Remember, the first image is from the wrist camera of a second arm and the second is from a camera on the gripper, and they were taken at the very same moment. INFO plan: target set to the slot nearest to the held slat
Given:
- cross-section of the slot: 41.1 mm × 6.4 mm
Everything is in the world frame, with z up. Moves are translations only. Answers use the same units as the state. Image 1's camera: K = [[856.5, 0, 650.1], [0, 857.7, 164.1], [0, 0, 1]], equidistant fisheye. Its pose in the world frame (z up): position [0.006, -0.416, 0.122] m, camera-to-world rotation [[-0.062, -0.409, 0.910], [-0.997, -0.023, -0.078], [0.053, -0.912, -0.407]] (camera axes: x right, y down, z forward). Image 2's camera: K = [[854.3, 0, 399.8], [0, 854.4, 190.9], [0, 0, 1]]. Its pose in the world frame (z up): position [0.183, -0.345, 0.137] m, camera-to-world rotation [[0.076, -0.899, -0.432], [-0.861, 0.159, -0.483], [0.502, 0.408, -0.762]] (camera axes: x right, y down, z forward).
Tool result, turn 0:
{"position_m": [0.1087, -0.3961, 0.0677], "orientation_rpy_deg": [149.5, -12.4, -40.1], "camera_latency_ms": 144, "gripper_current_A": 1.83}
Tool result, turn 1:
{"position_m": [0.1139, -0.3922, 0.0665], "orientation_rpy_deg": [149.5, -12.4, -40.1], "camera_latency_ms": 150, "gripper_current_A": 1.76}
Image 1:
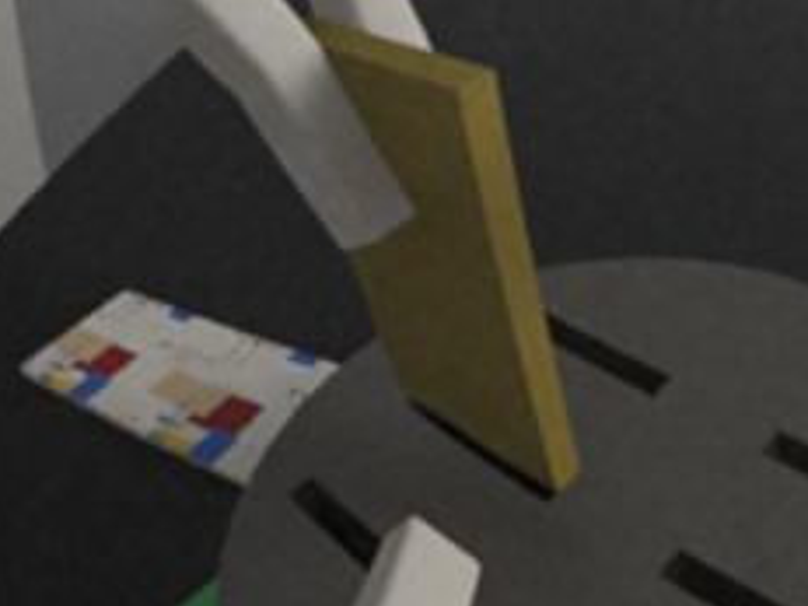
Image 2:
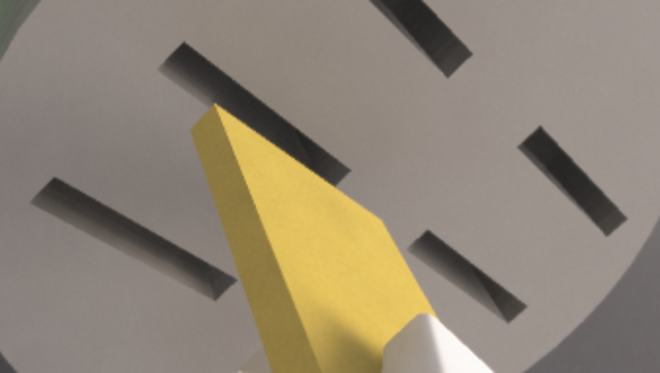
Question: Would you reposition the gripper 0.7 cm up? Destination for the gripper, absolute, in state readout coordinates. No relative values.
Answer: [0.1139, -0.3922, 0.0735]

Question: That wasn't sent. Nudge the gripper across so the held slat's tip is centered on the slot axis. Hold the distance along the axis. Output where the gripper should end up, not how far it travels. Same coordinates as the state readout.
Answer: [0.1190, -0.3889, 0.0669]
